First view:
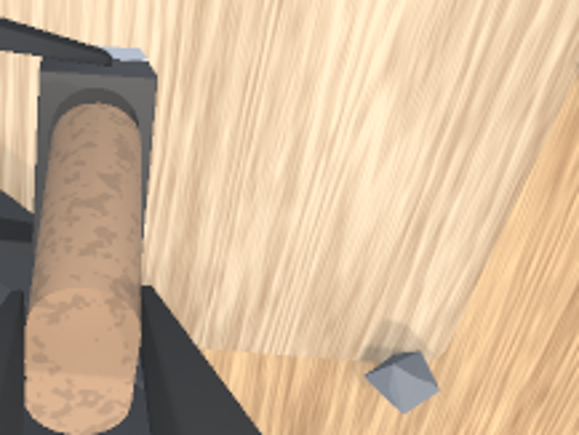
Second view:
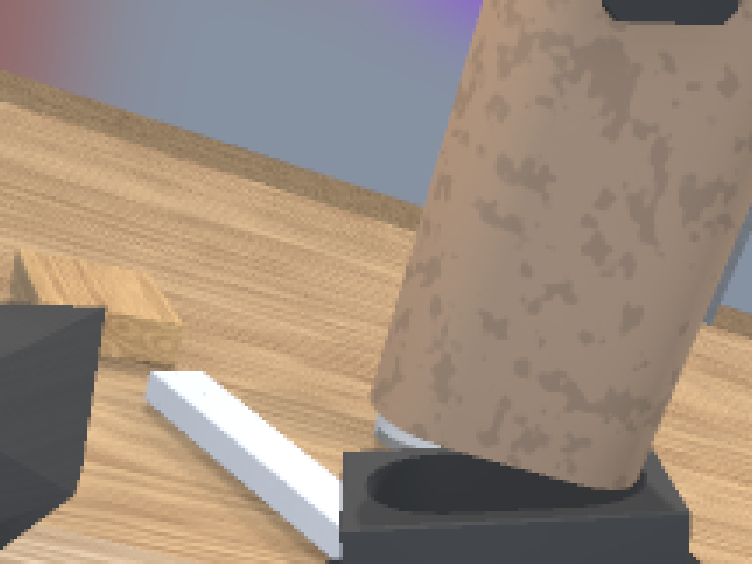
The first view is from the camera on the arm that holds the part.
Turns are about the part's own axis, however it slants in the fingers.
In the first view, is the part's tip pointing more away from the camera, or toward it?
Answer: away
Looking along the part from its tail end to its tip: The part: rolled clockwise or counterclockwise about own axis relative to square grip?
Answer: clockwise
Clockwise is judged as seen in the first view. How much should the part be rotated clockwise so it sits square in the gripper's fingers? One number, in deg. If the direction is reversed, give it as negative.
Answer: -5.0
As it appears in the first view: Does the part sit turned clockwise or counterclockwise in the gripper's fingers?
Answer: clockwise
